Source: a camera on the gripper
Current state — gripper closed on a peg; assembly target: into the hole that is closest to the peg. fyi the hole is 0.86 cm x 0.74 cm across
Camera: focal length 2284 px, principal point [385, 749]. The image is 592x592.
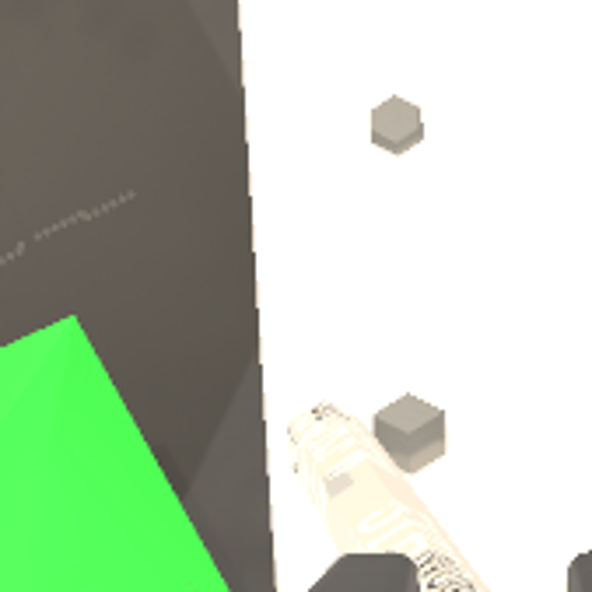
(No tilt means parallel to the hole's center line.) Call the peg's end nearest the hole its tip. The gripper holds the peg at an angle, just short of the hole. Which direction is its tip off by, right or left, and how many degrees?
Left, 9 degrees
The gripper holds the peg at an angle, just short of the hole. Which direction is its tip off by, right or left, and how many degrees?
Left, 9 degrees
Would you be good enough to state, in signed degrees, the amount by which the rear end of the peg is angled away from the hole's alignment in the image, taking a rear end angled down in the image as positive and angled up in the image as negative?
+2°
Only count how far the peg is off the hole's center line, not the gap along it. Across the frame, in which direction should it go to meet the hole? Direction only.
right
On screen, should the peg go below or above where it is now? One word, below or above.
below
